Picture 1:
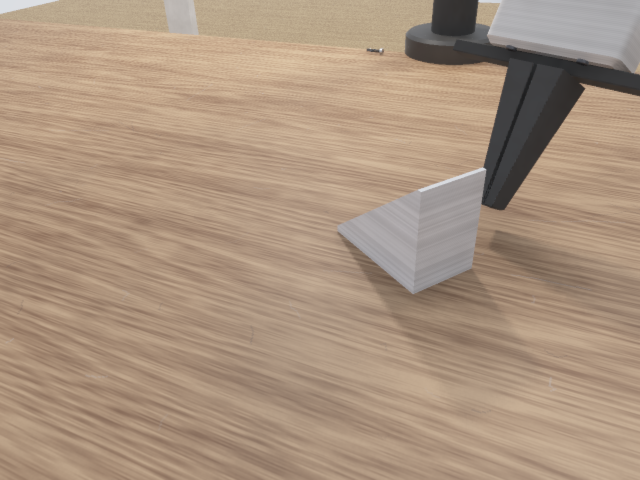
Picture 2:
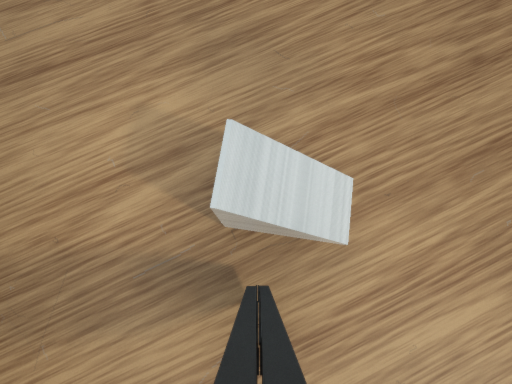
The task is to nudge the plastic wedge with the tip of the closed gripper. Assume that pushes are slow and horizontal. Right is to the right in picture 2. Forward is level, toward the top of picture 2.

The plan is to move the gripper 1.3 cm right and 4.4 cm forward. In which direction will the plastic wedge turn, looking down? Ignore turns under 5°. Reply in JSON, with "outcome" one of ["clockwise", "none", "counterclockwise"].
{"outcome": "counterclockwise"}
